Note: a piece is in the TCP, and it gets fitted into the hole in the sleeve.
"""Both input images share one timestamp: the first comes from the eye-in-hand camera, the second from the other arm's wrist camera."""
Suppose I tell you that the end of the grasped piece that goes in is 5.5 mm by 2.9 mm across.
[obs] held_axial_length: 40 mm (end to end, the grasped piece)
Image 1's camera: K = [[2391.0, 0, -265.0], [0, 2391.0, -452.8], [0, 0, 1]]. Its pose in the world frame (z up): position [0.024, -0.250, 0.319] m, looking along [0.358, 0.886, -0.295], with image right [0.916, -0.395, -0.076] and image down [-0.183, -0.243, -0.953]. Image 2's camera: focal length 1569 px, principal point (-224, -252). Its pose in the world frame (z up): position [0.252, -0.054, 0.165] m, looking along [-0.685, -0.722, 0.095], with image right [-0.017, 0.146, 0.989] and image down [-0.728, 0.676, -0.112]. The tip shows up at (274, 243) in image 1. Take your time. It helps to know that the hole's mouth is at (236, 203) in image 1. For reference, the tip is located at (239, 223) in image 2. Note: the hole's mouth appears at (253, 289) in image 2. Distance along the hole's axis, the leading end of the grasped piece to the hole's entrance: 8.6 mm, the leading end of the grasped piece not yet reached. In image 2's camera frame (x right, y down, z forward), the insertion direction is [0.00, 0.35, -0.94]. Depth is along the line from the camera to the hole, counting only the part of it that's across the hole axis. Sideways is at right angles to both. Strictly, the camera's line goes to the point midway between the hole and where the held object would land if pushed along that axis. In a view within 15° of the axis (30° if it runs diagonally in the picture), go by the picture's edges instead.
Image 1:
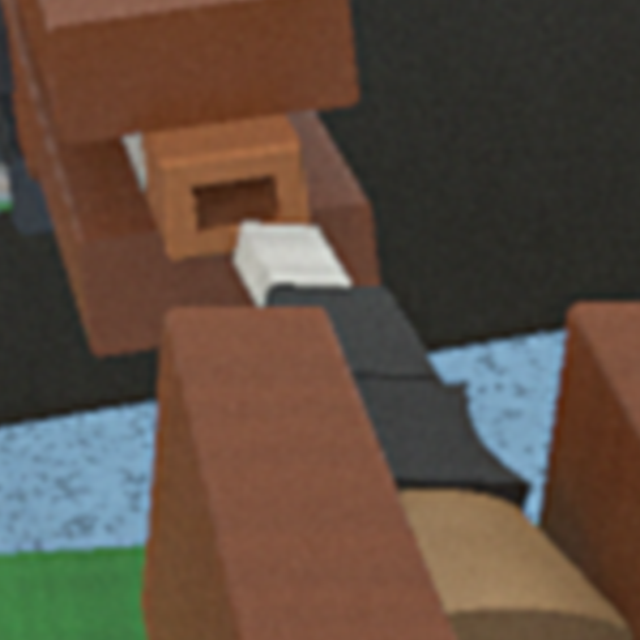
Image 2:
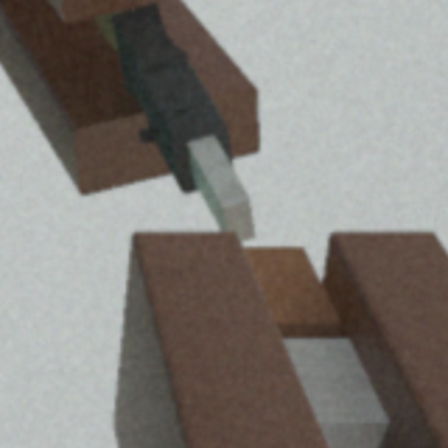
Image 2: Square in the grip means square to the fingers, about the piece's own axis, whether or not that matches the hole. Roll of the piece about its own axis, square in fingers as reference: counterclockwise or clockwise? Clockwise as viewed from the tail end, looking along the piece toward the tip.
Clockwise

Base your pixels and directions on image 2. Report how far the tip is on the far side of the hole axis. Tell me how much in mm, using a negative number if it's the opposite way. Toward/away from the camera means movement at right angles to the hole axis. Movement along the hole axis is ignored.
-0.5

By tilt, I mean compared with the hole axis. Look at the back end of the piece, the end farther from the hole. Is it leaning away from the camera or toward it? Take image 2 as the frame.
Toward it

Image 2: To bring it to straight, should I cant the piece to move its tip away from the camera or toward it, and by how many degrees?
Tip toward the camera, 7.7°

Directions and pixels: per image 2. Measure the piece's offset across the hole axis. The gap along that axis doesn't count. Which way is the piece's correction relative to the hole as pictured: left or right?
Left

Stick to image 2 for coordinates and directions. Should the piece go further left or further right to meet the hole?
left

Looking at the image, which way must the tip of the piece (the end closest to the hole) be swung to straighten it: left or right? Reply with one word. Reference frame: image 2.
left

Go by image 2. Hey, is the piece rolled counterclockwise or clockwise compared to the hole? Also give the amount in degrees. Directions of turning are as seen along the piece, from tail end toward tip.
14.9° clockwise

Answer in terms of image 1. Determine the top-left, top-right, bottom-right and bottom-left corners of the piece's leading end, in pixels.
(240, 223), (315, 226), (307, 262), (233, 259)

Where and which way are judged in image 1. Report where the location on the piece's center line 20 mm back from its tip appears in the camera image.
(377, 421)

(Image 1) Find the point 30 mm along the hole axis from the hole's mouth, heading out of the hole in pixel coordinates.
(336, 418)

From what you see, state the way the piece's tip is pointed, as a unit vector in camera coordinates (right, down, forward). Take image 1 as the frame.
[-0.11, -0.28, 0.95]

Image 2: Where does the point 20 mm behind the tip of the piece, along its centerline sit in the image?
(168, 96)

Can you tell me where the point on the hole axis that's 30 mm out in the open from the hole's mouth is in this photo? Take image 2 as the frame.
(177, 109)

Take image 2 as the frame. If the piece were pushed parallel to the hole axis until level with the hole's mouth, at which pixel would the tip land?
(265, 281)

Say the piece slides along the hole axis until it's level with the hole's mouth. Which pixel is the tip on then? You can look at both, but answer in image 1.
(248, 189)

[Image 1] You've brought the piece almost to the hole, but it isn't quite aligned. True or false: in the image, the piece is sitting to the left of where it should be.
False

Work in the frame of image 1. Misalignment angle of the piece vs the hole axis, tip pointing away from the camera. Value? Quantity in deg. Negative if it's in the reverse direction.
-8.6

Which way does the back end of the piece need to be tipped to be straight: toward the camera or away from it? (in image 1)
The back end needs to be tipped toward the camera.

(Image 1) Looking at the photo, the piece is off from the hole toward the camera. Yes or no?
Yes

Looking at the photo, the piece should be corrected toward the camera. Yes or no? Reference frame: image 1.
No
